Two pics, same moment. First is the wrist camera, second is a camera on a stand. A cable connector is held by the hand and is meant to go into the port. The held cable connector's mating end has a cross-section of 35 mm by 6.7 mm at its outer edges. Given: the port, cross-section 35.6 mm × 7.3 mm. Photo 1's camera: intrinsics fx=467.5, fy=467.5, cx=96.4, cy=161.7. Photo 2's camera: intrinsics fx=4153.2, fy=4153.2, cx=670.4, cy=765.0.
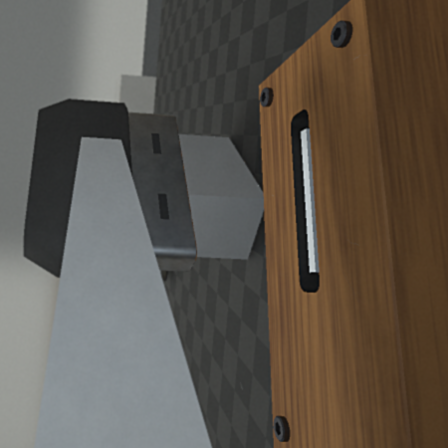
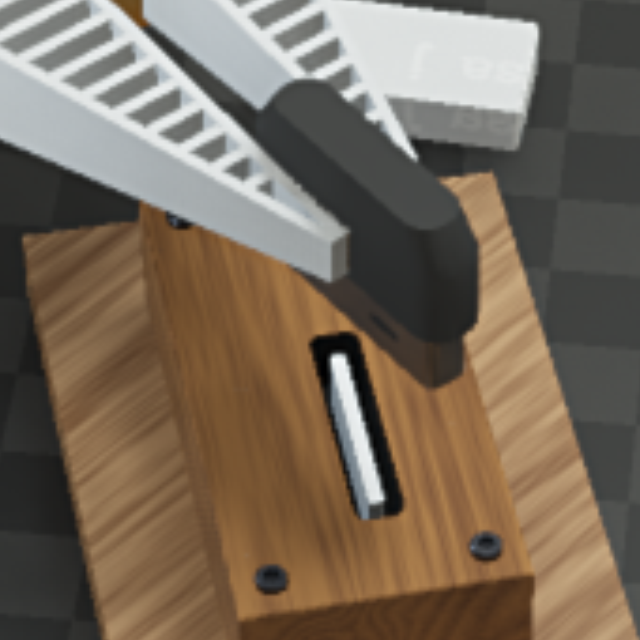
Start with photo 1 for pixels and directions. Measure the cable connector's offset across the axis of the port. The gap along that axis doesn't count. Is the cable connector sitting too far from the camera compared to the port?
Yes
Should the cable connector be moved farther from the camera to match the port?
No
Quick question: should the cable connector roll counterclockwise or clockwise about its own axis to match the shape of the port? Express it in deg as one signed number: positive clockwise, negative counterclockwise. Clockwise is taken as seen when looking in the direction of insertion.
27
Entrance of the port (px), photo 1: (303, 198)
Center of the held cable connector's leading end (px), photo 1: (181, 185)
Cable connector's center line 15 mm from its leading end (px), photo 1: (105, 180)
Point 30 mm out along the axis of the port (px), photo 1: (152, 189)
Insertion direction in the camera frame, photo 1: [1.00, 0.06, 0.07]
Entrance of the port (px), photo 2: (356, 424)
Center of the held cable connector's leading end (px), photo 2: (367, 309)
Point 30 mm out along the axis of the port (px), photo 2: (354, 272)
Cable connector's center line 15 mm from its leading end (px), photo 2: (366, 229)
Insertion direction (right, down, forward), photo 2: [-0.05, 0.61, 0.79]
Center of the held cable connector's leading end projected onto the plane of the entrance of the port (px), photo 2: (369, 429)
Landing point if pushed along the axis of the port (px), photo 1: (299, 192)
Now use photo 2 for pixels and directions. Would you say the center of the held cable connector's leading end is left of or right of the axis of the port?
Right
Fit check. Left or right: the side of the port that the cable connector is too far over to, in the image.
Right
